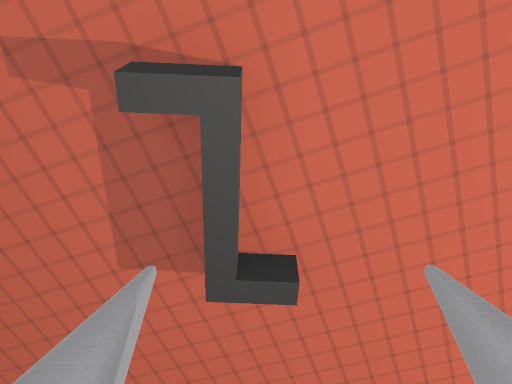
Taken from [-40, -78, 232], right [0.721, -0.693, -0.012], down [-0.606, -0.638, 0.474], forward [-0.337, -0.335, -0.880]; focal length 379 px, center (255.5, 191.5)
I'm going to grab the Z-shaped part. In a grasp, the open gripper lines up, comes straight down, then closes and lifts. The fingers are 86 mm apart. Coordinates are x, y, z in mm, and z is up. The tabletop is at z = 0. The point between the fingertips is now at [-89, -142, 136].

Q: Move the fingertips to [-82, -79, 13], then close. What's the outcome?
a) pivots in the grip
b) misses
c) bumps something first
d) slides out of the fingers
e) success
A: b

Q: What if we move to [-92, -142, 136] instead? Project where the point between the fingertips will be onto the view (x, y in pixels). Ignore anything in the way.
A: [281, 275]

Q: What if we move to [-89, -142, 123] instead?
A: [287, 244]

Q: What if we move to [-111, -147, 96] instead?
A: [252, 243]

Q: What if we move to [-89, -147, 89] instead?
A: [291, 206]

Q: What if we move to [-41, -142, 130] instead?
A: [410, 168]

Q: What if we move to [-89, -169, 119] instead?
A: [334, 281]

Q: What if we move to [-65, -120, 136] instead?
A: [303, 179]

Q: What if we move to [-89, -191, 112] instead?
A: [364, 300]
